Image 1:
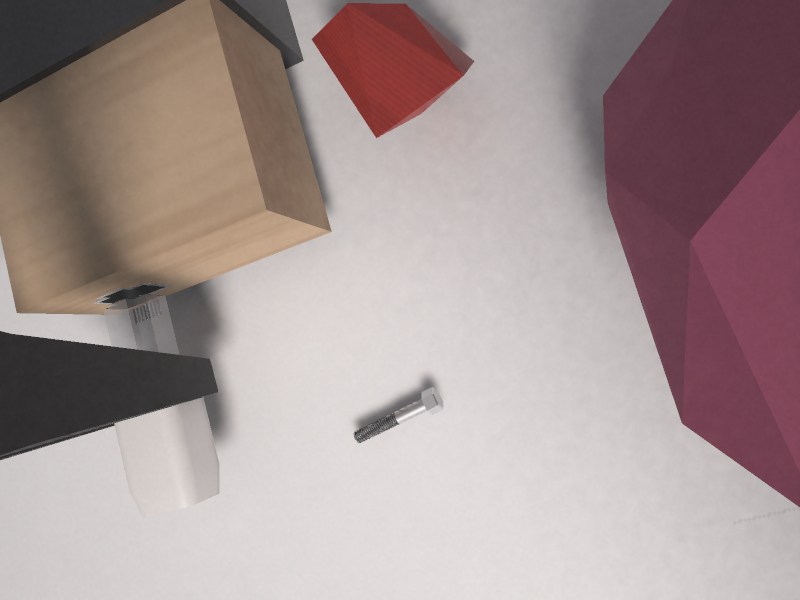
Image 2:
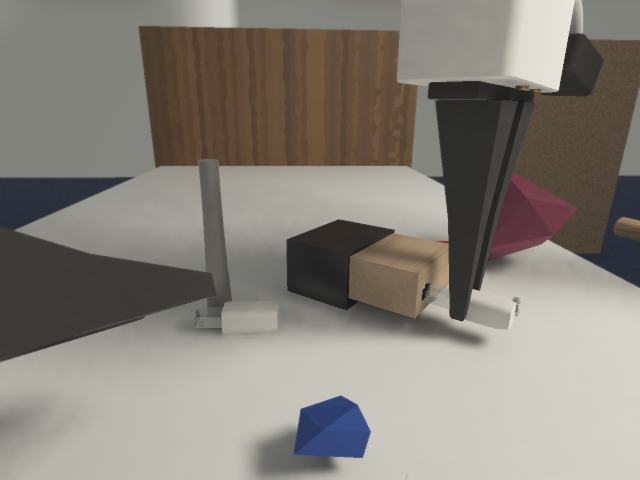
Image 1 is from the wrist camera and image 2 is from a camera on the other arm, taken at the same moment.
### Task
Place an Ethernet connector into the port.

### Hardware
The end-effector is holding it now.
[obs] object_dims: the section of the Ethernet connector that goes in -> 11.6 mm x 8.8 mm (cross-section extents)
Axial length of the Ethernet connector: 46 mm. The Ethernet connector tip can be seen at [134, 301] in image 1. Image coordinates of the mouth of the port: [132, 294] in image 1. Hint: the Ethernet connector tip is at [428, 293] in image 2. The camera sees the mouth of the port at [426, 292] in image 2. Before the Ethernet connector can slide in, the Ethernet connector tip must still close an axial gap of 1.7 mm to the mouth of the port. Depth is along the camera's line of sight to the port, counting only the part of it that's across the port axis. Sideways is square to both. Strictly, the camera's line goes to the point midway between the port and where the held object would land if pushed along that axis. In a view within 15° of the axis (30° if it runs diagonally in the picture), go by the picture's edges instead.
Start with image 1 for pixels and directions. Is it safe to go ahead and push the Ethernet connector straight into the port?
Yes. It's lined up and straight, so push it straight in.
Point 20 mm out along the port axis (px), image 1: [153, 380]
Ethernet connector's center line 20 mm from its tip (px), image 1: [154, 388]
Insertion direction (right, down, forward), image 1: [-0.28, -0.95, 0.13]
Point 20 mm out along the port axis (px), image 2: [460, 301]
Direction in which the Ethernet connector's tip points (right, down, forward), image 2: [-0.81, -0.19, 0.55]
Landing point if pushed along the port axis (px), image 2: [425, 292]
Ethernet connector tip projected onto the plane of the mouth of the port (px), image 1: [132, 294]
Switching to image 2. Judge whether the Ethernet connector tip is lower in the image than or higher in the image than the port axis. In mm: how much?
0 mm
